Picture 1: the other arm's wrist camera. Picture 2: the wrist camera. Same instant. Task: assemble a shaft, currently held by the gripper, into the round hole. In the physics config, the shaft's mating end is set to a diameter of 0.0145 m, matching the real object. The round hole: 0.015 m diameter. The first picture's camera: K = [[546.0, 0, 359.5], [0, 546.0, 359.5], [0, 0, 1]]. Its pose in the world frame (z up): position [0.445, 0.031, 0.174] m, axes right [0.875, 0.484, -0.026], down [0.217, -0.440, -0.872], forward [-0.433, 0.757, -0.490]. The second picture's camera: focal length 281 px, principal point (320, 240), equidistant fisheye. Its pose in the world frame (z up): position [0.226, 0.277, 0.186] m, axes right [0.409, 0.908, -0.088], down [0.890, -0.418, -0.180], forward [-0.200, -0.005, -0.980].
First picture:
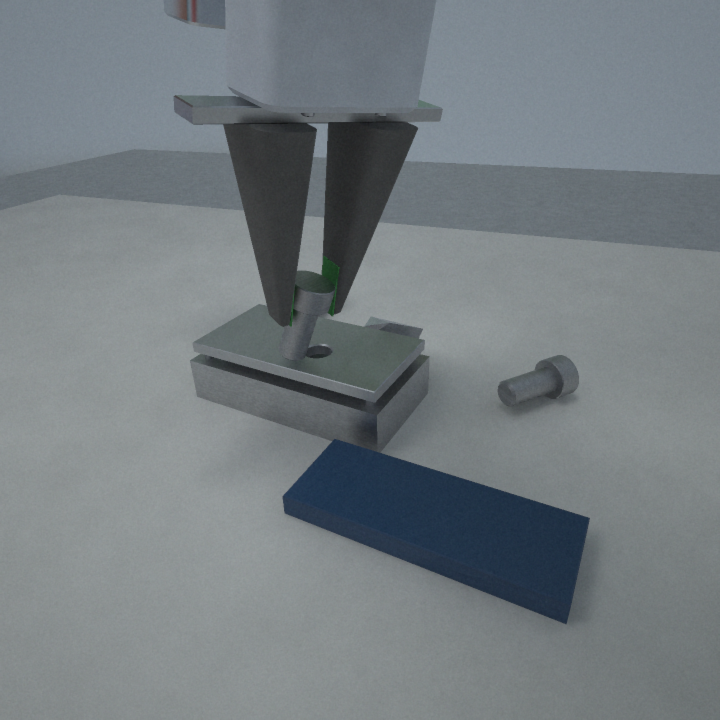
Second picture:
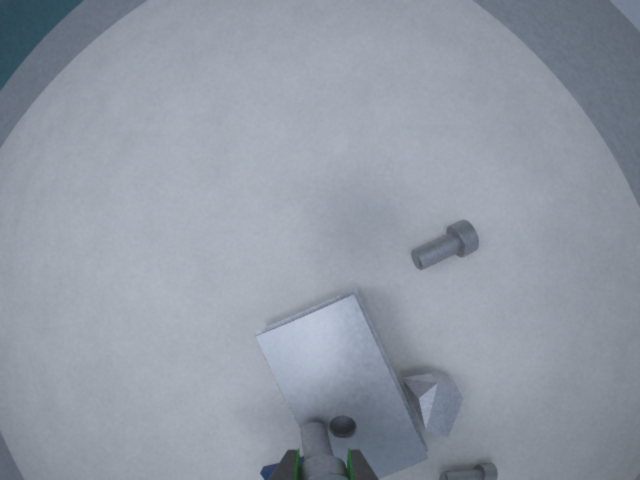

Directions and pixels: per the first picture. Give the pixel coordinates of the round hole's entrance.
(317, 350)
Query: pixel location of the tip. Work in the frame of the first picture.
(291, 354)
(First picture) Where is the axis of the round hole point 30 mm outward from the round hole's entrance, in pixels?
(314, 298)
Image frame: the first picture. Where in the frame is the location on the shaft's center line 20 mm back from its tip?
(301, 321)
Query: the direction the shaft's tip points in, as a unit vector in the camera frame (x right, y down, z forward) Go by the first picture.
[-0.30, 0.80, 0.52]
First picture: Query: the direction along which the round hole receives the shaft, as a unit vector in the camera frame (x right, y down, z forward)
[0.03, 0.87, 0.49]
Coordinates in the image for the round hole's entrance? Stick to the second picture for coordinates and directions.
(342, 428)
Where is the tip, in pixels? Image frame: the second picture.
(313, 430)
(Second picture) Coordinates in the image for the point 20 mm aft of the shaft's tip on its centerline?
(318, 454)
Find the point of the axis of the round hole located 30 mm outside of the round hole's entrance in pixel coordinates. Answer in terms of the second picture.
(341, 455)
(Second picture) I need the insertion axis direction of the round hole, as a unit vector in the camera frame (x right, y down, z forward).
[0.09, 0.18, 0.98]
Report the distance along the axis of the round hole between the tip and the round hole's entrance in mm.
3.6 mm
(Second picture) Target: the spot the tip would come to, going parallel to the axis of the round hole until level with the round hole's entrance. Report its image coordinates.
(314, 427)
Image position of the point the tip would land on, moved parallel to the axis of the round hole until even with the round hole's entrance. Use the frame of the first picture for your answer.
(292, 360)
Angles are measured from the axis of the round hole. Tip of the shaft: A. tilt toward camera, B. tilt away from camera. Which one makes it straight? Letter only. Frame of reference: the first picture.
A
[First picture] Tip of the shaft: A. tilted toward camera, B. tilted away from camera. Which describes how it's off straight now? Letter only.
B
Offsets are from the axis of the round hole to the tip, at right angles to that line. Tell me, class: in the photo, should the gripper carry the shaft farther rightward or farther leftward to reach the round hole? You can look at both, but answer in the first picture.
It should carry it farther rightward.
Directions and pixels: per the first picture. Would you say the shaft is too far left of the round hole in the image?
Yes
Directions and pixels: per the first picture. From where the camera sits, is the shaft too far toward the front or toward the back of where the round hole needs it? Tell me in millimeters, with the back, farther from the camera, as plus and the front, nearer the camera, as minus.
-7.9 mm
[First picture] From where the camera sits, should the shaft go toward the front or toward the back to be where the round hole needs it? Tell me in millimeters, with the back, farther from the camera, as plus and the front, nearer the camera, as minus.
+7.9 mm
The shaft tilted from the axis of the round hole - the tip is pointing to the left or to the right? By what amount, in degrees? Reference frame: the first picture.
18.5 degrees left
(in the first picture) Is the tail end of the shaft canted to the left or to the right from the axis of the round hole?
Right
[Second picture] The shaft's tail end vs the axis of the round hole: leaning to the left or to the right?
Right
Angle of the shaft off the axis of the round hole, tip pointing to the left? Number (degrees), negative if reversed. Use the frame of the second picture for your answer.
+14.6
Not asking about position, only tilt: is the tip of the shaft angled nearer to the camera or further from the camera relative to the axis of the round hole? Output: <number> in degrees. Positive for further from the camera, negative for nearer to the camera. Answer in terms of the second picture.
-12.9
